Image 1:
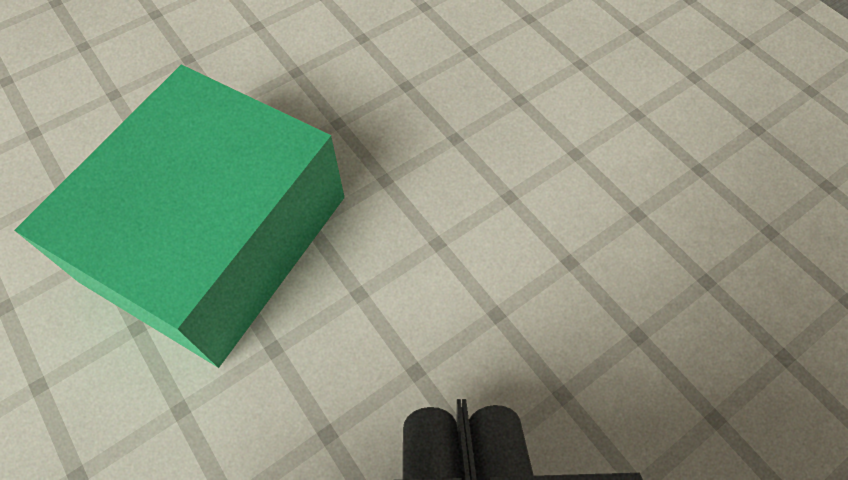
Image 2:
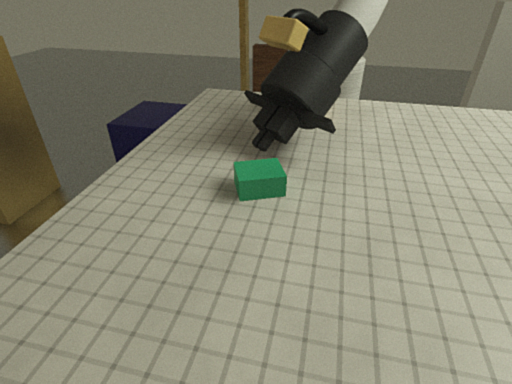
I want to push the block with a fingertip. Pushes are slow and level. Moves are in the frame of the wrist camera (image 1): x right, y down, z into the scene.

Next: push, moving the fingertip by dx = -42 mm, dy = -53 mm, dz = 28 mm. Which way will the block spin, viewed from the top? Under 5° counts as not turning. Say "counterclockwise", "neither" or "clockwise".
counterclockwise

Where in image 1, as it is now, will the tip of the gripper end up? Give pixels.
(256, 142)

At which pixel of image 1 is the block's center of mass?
(199, 211)
